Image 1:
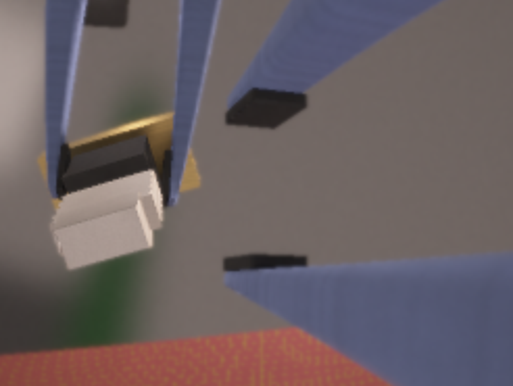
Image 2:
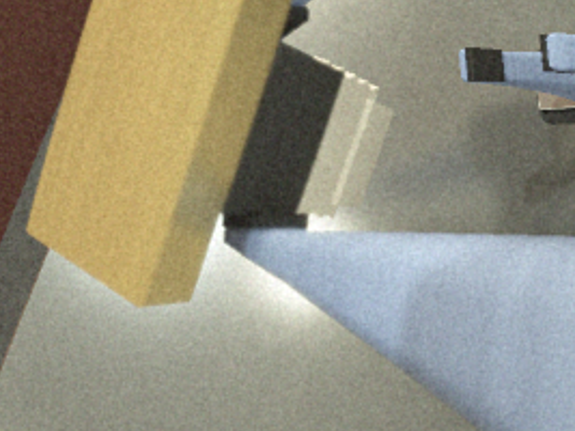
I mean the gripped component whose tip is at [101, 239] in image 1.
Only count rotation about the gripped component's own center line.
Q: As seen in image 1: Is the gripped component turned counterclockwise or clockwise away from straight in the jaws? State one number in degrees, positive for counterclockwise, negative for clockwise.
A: +21
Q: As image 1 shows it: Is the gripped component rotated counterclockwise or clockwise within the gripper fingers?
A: counterclockwise
